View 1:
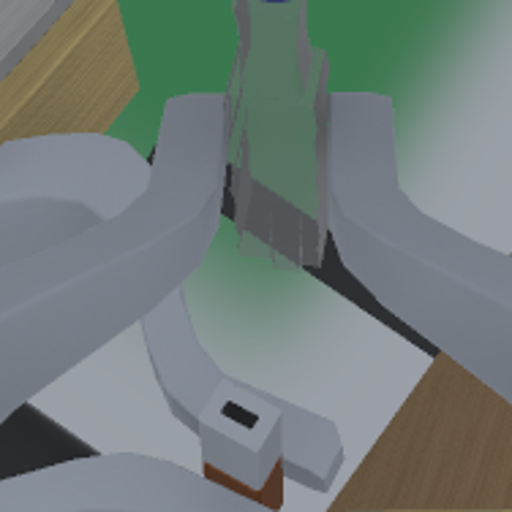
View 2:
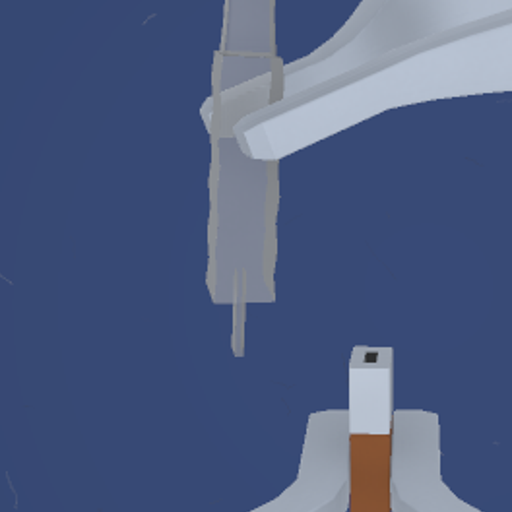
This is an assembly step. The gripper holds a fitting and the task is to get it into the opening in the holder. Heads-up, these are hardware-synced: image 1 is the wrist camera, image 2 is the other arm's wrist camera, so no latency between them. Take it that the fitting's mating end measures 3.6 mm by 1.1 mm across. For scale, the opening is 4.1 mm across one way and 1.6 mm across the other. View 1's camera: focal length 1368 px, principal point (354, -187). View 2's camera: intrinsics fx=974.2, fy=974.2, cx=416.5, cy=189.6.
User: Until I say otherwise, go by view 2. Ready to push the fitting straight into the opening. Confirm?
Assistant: No. Tilt the fitting's back end 3.8 degrees left, pivoting on its tip. Roll it 19.3 degrees clockwise, as seen from its back end. Shift the fitting 18 mm right and 1 mm away from the camera. Then push it straight in.

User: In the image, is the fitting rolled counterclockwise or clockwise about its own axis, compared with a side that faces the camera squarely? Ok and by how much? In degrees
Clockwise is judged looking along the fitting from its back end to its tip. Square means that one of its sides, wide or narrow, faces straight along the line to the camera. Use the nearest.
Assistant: Hard to tell from this view: probably between 3.0 degrees clockwise and 31.0 degrees counterclockwise. A closer look or another angle would help.

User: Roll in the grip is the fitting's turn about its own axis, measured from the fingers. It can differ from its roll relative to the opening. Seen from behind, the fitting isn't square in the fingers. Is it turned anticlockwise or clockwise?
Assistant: clockwise

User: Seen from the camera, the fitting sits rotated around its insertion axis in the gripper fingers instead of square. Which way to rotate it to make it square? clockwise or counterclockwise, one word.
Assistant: counterclockwise
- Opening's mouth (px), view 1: (239, 414)
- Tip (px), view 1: (287, 266)
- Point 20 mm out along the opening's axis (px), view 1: (234, 321)
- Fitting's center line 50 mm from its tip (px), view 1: (272, 12)
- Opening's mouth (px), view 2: (371, 357)
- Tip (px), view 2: (237, 352)
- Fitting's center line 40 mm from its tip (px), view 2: (247, 56)
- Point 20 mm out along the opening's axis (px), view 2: (370, 218)
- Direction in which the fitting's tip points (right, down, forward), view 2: [-0.07, 0.98, 0.20]
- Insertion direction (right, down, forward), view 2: [0.00, 0.98, 0.21]
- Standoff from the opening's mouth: 2 mm
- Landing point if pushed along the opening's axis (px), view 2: (238, 366)
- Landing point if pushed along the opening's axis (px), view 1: (287, 276)

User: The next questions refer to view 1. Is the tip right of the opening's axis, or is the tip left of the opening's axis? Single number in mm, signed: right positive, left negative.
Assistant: +6

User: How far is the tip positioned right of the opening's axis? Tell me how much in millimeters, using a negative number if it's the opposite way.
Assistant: +6
